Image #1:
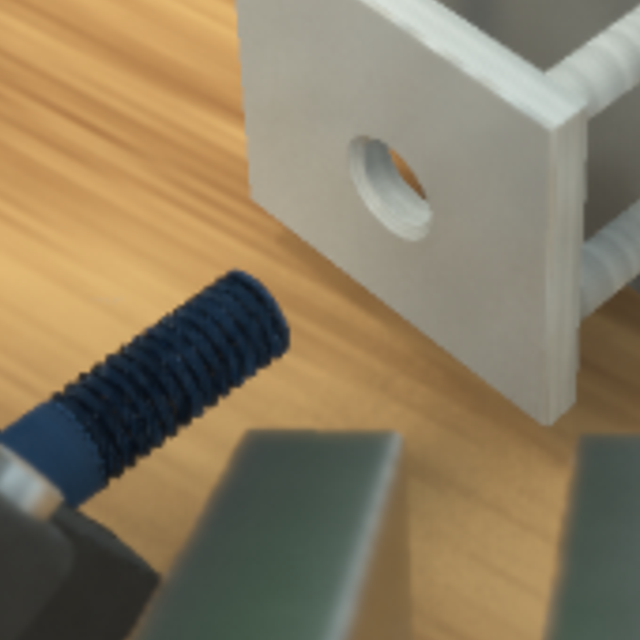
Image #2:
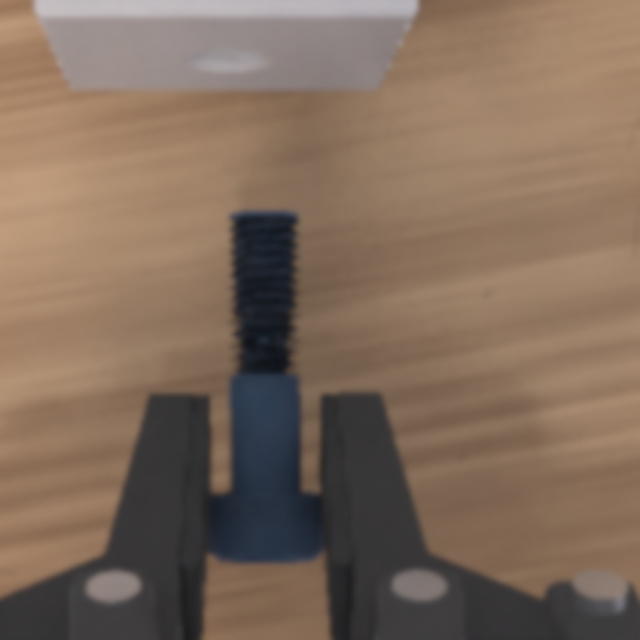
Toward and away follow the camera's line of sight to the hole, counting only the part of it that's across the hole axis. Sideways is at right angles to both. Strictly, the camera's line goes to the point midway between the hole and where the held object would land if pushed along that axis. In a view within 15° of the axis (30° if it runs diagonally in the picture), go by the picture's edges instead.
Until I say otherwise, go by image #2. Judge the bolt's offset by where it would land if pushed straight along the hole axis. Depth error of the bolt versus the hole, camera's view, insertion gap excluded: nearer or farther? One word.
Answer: nearer
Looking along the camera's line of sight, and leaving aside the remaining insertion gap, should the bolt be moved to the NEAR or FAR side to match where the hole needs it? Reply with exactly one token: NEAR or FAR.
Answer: FAR
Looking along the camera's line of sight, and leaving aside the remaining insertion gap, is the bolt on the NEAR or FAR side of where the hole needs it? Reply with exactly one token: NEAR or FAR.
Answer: NEAR
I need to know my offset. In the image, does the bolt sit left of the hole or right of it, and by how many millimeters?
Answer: Right of it, 3.8 mm
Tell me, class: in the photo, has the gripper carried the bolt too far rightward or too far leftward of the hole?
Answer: It has carried it too far rightward.
